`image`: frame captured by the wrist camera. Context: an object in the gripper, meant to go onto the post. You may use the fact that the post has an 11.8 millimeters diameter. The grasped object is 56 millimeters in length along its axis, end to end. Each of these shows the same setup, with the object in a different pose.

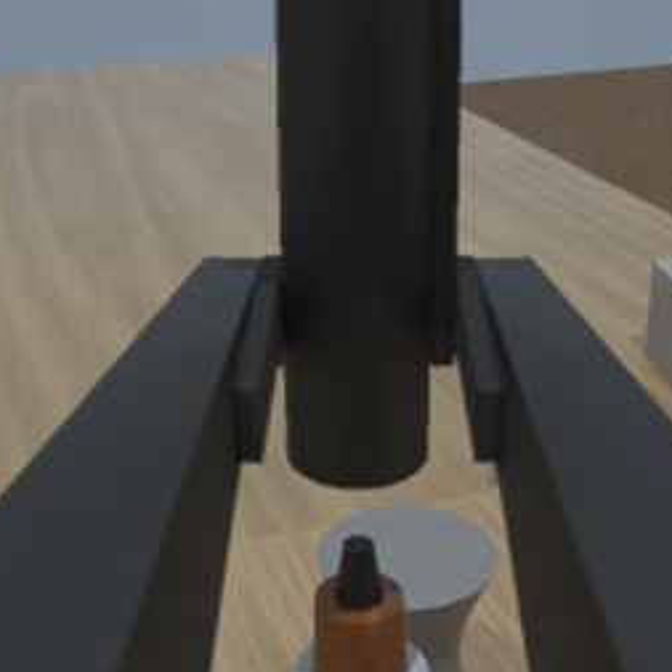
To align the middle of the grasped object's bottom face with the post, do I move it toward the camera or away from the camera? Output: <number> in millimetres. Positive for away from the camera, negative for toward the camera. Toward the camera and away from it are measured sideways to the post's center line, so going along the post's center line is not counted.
0.0
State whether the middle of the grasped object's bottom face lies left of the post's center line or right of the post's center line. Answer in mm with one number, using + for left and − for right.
0.0
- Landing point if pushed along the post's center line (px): (358, 543)

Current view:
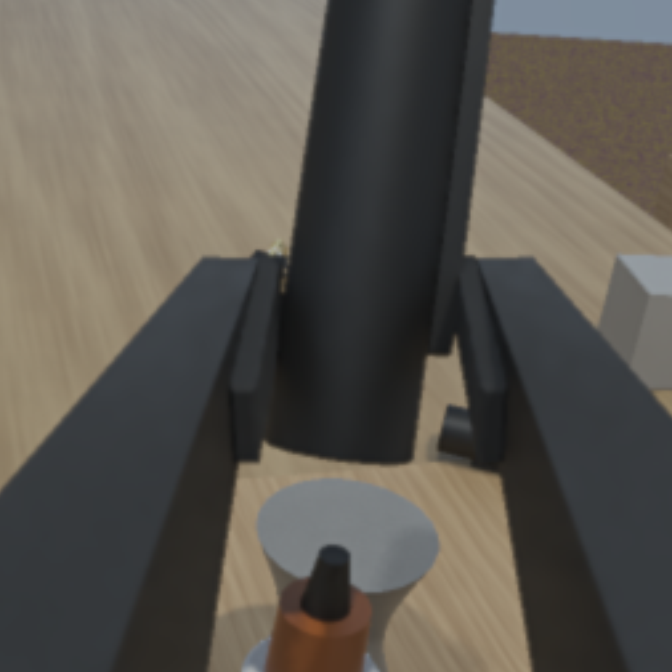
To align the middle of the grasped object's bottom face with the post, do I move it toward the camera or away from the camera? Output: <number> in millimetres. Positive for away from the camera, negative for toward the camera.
1.4
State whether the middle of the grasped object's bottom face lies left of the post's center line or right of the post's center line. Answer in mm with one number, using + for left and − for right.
1.6
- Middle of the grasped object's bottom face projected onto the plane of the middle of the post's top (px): (319, 559)

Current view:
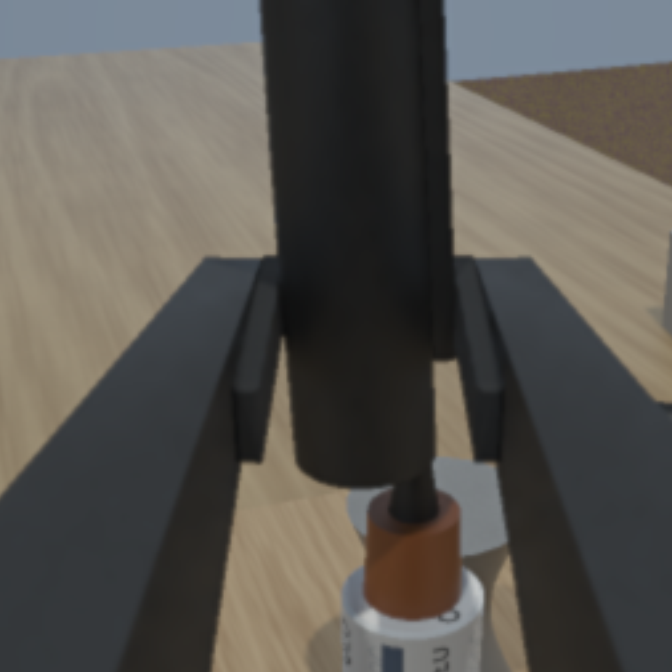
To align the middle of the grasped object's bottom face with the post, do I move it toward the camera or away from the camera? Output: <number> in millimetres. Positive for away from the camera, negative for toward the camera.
1.8
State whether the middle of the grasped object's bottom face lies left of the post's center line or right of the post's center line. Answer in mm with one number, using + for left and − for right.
5.4
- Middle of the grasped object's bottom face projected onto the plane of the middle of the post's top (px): (365, 459)

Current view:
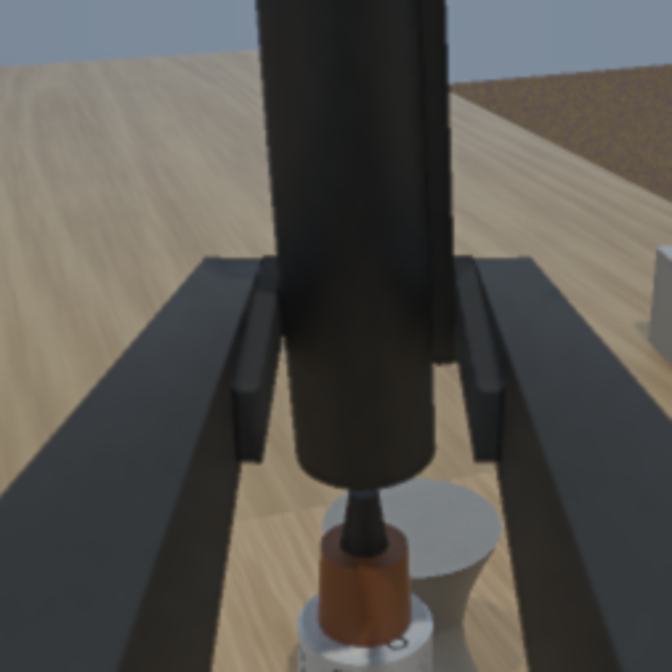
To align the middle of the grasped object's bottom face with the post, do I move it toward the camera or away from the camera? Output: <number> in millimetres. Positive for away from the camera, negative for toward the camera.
4.3
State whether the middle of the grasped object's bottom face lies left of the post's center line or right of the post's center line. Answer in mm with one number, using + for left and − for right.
-0.3
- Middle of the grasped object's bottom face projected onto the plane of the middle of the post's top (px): (366, 509)

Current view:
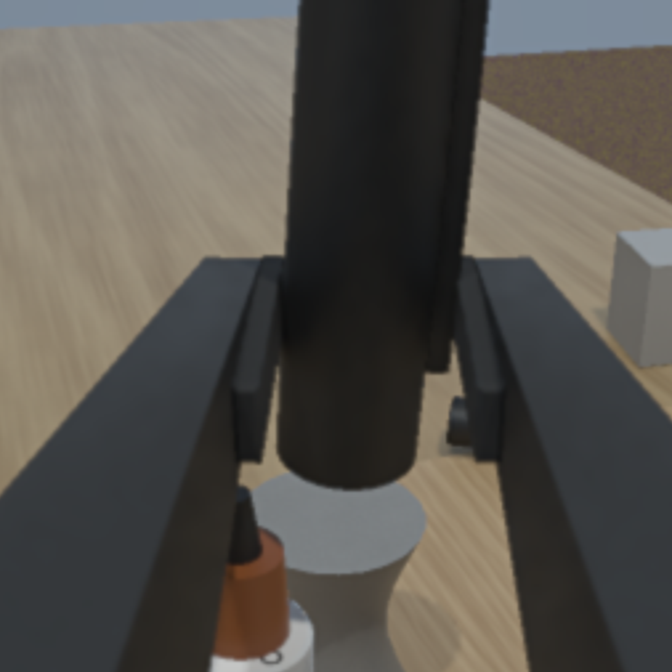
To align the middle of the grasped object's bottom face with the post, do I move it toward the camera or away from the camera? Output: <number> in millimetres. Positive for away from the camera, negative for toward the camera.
-4.1
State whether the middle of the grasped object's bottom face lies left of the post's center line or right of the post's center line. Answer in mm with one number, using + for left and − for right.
-12.2
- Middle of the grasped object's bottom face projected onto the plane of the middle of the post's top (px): (345, 472)

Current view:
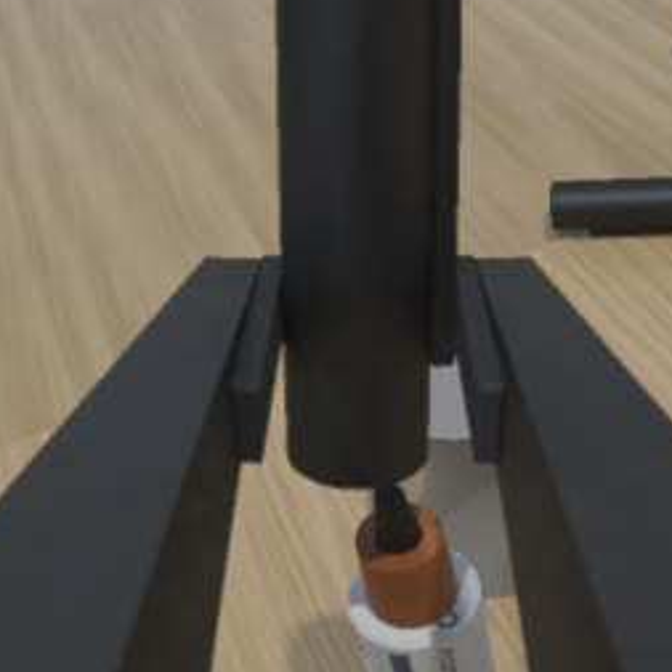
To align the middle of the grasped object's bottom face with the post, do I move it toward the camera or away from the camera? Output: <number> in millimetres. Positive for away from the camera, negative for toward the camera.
-0.7
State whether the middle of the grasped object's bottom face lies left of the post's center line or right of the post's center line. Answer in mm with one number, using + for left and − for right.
2.2
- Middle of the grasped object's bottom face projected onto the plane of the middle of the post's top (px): (368, 494)
